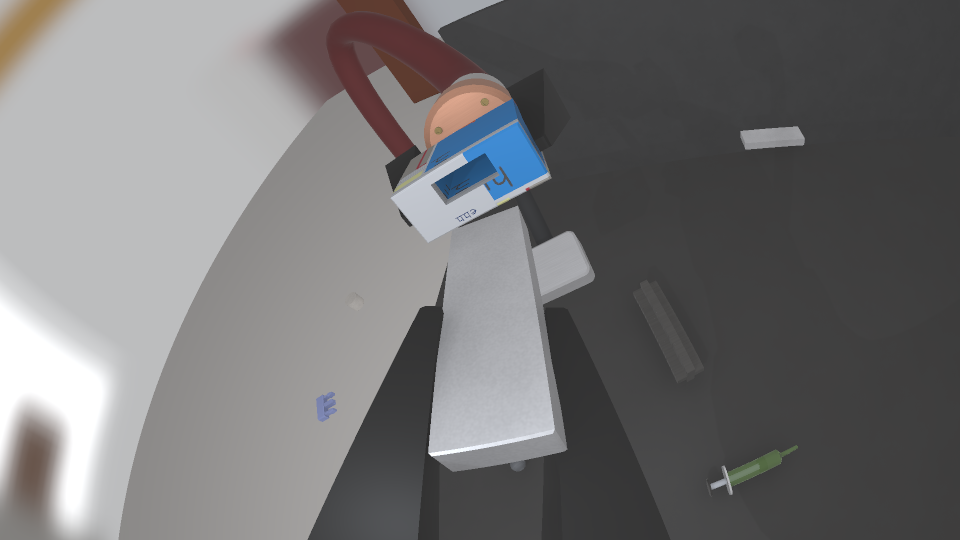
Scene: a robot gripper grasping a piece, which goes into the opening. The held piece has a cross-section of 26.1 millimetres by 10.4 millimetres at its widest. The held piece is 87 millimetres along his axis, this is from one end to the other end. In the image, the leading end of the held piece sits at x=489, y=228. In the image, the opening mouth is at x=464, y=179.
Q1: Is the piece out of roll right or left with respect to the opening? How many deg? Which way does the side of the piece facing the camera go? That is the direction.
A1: Right, 8.8 degrees

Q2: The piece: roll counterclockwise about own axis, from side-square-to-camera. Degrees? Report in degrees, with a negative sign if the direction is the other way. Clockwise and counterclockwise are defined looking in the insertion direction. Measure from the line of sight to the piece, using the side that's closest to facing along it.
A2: 20.7

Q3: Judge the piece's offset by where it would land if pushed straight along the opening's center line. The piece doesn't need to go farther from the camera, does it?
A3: No, it doesn't.

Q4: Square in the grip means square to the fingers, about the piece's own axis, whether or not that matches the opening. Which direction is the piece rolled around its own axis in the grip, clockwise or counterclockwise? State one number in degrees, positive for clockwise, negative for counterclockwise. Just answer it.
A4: -22.6

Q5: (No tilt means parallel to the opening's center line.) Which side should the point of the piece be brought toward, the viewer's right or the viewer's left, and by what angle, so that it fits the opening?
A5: The viewer's right, 1.9°

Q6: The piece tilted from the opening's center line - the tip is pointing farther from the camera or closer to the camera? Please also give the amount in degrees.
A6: Farther, 1.1 degrees
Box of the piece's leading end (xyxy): [454, 206, 525, 249]
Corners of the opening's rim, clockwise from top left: x=430, y=184, x=484, y=152, x=499, y=175, x=446, y=205
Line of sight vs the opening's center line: 24.4 degrees
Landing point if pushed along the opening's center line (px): x=490, y=197
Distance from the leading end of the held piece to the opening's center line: 14 mm
